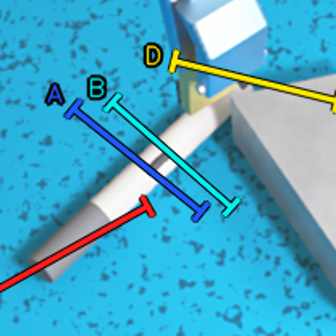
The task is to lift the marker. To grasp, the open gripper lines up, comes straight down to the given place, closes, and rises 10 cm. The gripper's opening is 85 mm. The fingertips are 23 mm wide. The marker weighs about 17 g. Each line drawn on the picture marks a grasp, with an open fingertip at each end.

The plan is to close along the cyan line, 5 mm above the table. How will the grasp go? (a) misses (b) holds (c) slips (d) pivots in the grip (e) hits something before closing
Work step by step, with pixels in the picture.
Open fingertips: (112, 102) and (231, 207)
Way in: clear.
The fingers overlap it by 11 mm from their tips.
Width at the pads: 16 mm
Once gripped, the pads press on it head-on.
Weight: about 17 g
Center of mass: (143, 174), 18 mm horizontally from the middle of where it's gripped
The pads can hold that.
Answer: b
